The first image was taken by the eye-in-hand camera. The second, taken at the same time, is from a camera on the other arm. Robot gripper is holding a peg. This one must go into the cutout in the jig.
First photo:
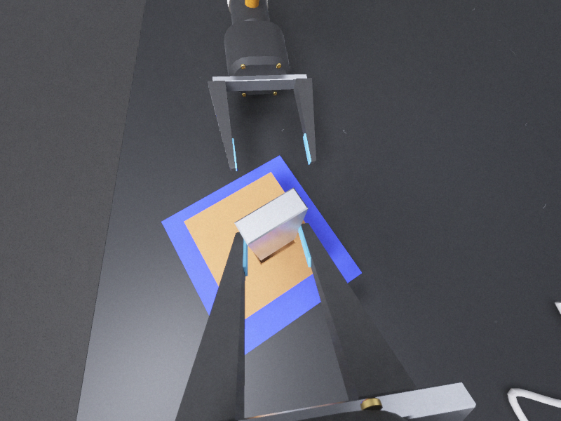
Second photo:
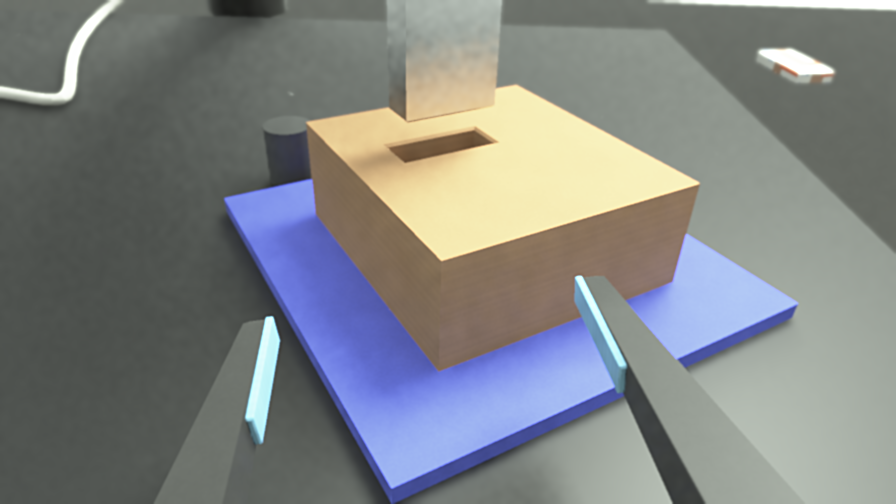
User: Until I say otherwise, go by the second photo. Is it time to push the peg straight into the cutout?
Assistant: Yes. It's lined up and straight, so guide it straight in.
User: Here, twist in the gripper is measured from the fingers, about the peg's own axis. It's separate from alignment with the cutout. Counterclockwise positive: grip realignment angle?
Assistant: -24°
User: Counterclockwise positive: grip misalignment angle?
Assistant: +24°
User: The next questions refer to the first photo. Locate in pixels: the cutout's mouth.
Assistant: [274, 245]
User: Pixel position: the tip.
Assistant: [274, 243]
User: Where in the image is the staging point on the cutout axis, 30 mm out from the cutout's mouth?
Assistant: [273, 239]
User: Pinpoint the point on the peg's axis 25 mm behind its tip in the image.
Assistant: [273, 237]
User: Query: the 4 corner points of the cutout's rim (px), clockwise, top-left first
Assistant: [252, 249], [286, 228], [295, 242], [261, 263]
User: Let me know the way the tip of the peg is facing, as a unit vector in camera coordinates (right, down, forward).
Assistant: [-0.01, 0.28, 0.96]
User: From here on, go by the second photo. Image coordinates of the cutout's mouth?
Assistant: [442, 143]
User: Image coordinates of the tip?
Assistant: [442, 108]
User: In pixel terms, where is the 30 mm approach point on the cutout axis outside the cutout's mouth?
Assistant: [444, 47]
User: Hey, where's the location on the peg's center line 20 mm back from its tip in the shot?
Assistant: [444, 42]
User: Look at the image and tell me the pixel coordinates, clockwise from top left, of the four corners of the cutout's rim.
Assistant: [386, 144], [474, 127], [495, 141], [406, 161]
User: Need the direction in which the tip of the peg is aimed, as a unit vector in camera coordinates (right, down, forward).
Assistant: [-0.03, 0.83, 0.55]
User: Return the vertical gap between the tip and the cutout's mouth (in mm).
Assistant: 12
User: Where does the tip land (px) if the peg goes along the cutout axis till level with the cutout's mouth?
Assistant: [441, 143]
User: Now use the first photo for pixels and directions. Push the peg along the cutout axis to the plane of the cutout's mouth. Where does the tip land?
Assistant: [274, 245]
